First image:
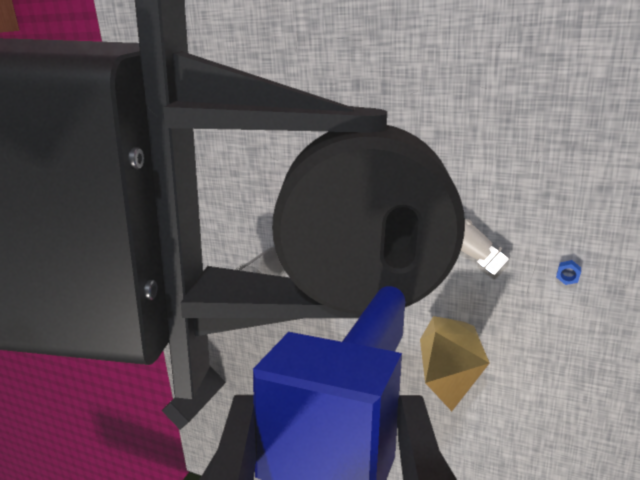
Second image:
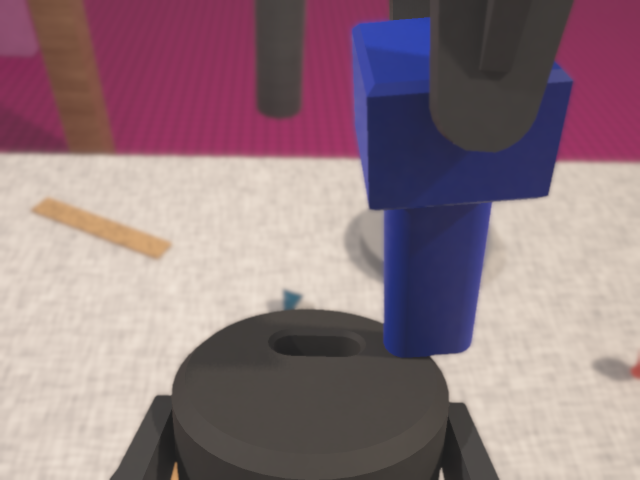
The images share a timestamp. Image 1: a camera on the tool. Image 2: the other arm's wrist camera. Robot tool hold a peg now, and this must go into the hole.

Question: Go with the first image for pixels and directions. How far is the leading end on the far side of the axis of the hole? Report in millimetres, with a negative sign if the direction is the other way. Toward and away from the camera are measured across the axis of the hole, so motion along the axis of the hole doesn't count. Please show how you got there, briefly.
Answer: The first image: leading end at (389, 315), hole at (401, 240)
The second image: leading end at (427, 340), hole at (317, 342)
Let g be the gap along the axis, d the offset away from the first image's camera, and s the offset to the right in the first image
s ≈ -5.4 mm
In the first image it looks 17.8 mm out along the axis: 0.4 g + 0.91 d + 0.04 s = 17.8
In the second image it looks 0.8 mm out along the axis: 0.86 g + 0.11 d + 0.5 s = 0.8
Solving: g = 1.6 mm, d = 19.1 mm
Answer: 19.1
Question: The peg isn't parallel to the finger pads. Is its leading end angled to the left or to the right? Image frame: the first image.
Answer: Right
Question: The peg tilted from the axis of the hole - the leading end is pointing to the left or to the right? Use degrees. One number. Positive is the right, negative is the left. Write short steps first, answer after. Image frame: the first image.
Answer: Leading end at (389, 315)
50 mm back along its center line: (318, 431)
If it were straight, that would be at (408, 469)
The difference has a component of 82.3 px to the left
At about 5.9 px/mm, that's 82.3 / 5.9 = 13.9 mm
Its back end leans asin(13.9 / 50) = 16° that way, so its leading end points to the right
Answer: 16
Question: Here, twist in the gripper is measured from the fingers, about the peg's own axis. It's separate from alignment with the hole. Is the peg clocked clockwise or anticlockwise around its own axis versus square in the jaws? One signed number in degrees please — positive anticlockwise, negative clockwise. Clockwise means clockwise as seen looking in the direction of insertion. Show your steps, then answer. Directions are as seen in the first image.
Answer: Across its leading end, its midline runs from (375, 312) to (404, 317)
Square in the fingers, that would run from (375, 313) to (404, 317)
So it's rolled about 1° clockwise
Answer: -1
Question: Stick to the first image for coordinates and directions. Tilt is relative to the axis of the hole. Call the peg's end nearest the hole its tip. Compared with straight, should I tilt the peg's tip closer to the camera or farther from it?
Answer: Closer to the camera.
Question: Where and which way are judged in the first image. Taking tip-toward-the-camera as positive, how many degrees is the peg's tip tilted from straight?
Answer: -9 degrees
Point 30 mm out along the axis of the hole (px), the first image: (413, 303)
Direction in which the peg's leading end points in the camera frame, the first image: [0.35, -0.28, 0.89]
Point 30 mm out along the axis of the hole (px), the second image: (322, 182)
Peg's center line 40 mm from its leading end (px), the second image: (441, 143)
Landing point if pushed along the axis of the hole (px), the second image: (426, 349)
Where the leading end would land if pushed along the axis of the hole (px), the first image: (389, 311)
